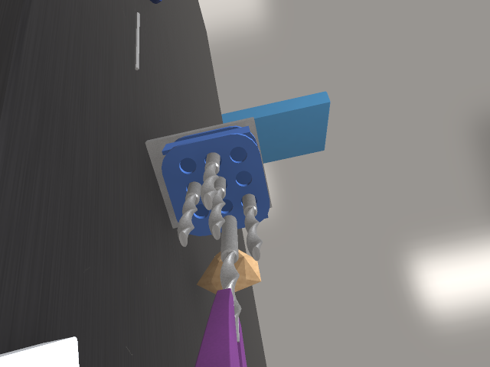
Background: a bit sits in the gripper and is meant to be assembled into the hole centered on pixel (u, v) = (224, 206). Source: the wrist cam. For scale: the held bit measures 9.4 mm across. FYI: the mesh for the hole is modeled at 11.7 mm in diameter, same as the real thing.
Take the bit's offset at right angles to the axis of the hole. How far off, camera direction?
6 mm too close to the camera.

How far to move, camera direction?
6 mm away from the camera.

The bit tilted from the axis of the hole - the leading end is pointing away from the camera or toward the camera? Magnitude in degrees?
0°
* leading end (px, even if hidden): [229, 221]
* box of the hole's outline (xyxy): [216, 199, 232, 213]
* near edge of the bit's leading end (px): [229, 215]
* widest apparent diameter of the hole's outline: 16 px
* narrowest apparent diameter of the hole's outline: 14 px
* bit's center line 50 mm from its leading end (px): [229, 266]
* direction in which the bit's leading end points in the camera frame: [-0.05, -0.36, 0.93]
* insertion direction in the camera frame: [-0.05, -0.36, 0.93]
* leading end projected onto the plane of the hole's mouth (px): [229, 199]
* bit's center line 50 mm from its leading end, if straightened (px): [229, 266]
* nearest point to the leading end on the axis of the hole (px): [224, 229]
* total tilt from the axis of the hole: 0°
